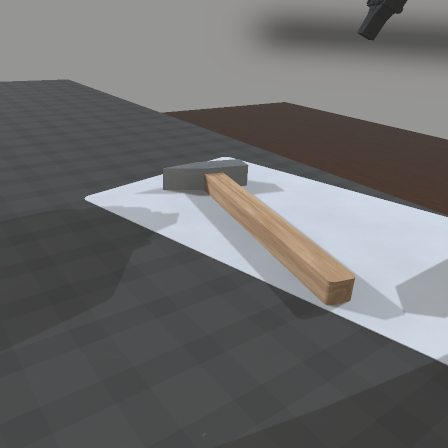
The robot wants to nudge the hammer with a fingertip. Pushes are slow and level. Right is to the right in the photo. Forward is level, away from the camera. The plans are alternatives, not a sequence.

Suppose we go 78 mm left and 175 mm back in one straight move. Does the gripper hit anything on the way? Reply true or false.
false

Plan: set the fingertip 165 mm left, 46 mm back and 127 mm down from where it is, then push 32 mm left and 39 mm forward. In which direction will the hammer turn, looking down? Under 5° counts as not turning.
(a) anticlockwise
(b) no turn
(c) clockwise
c

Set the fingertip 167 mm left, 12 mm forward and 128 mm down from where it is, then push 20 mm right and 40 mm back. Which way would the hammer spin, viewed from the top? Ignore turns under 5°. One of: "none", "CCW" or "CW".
CCW

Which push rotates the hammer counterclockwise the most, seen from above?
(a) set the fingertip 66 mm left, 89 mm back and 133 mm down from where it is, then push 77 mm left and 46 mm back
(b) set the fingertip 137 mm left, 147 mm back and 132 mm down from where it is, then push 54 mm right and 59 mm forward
(b)

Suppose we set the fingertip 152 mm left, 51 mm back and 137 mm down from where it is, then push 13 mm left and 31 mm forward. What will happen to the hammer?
It slides, and turns clockwise by about 25° (seen from above).

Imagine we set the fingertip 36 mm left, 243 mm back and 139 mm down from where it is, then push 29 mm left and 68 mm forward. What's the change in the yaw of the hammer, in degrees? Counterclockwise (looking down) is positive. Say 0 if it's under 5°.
0

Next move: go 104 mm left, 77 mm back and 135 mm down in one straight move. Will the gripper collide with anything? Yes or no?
Yes

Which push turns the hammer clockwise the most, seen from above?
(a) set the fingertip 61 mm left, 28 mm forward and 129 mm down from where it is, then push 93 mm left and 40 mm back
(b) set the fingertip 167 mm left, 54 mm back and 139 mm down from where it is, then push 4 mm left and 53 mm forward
(b)
